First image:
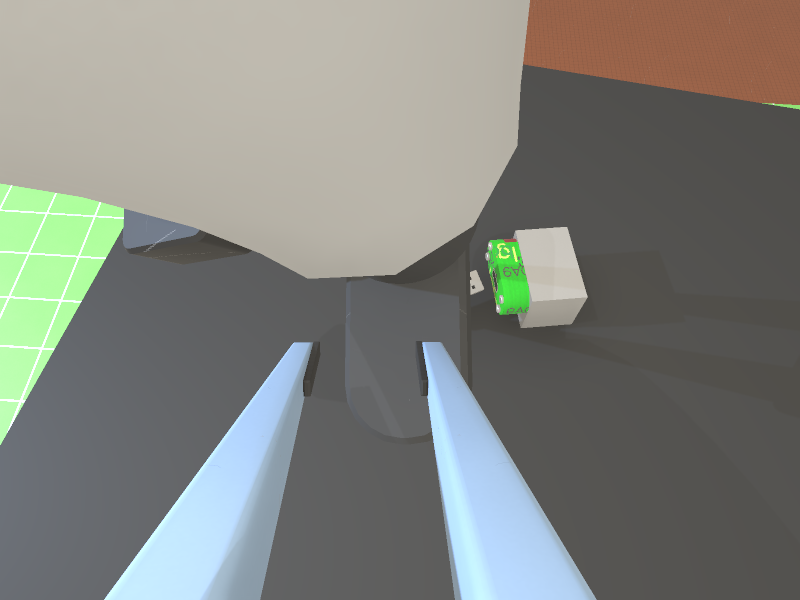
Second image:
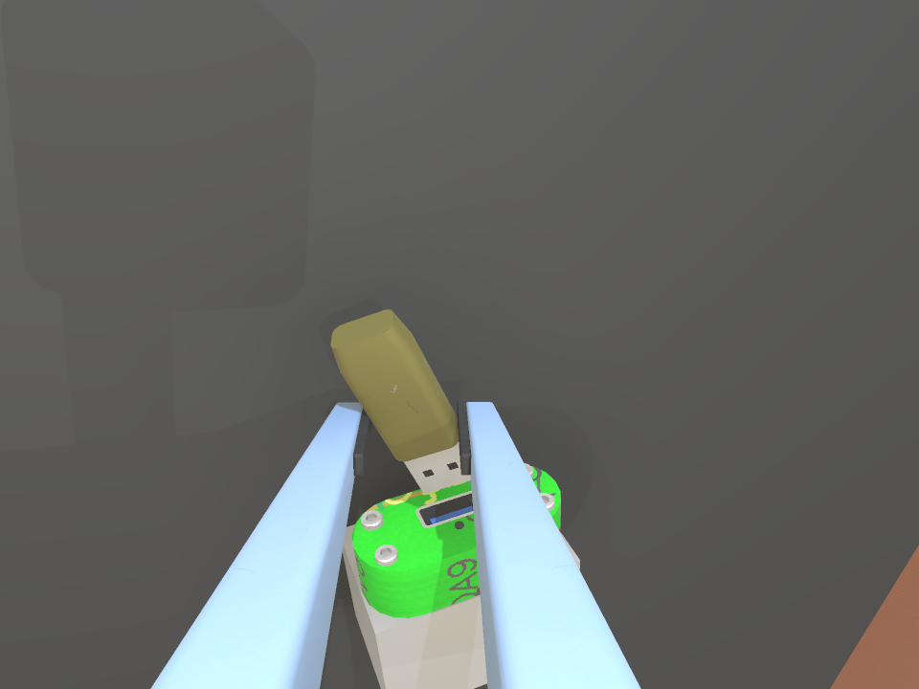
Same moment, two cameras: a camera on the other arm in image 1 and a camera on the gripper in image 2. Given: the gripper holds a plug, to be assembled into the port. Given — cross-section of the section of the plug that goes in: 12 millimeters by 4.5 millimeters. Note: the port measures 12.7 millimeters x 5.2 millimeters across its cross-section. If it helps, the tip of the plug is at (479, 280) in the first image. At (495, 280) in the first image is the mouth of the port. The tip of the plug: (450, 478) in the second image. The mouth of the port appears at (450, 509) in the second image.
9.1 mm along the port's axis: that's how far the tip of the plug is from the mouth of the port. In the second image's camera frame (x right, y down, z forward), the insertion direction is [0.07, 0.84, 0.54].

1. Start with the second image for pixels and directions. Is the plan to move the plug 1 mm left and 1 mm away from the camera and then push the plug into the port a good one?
Not yet. Swing the plug's back end 18° right and 5° away from the camera, pivoting on its tip. Roll it 20° counterclockwise, as seen from its back end. Then make that move, and slide it straight in.
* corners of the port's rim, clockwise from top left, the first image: (493, 268), (497, 287), (496, 292), (492, 273)
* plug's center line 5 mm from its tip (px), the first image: (471, 283)
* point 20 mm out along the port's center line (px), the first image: (460, 283)
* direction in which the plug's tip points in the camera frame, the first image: [0.91, -0.35, 0.21]
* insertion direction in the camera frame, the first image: [1.00, -0.08, 0.06]
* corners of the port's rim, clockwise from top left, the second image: (418, 510), (473, 492), (482, 508), (426, 526)
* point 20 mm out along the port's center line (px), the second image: (443, 436)
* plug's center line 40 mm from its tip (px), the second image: (368, 339)
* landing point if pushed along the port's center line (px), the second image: (453, 510)
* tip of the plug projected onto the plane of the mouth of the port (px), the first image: (495, 279)

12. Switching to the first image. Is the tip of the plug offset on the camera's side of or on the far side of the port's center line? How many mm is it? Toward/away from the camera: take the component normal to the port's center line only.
0 mm

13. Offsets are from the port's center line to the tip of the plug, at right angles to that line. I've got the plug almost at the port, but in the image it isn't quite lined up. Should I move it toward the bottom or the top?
bottom

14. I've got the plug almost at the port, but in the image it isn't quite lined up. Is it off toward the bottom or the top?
top
